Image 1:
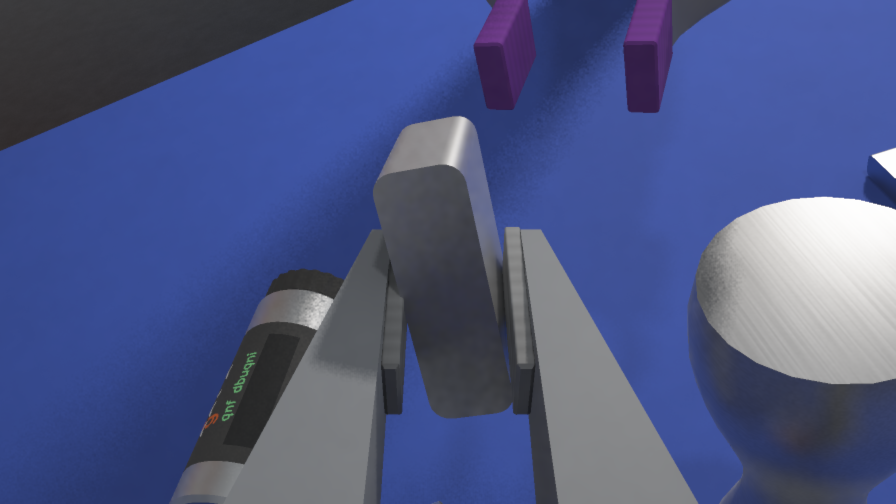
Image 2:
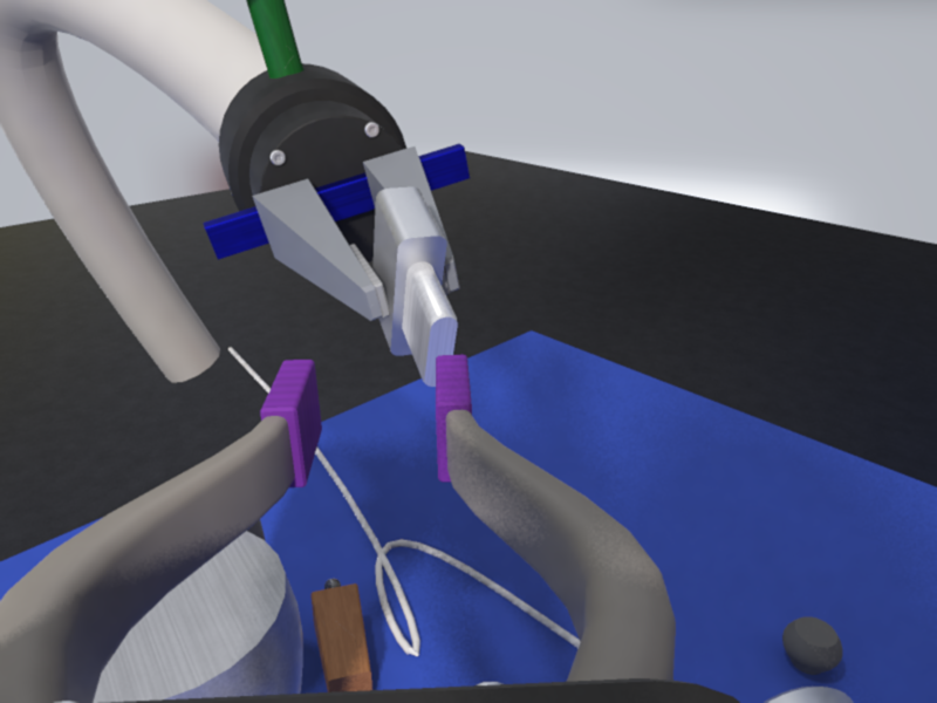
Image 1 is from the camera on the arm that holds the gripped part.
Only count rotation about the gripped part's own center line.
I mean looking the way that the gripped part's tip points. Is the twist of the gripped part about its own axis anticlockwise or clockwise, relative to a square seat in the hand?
Anticlockwise
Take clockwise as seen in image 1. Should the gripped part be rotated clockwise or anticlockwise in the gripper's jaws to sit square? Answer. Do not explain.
Clockwise
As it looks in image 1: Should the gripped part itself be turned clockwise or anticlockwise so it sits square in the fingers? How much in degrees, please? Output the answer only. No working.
Clockwise, 12°
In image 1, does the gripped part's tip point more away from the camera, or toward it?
Away
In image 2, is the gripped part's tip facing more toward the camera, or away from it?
Toward
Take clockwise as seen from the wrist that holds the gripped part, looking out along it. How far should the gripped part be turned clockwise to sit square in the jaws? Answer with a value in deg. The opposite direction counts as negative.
12
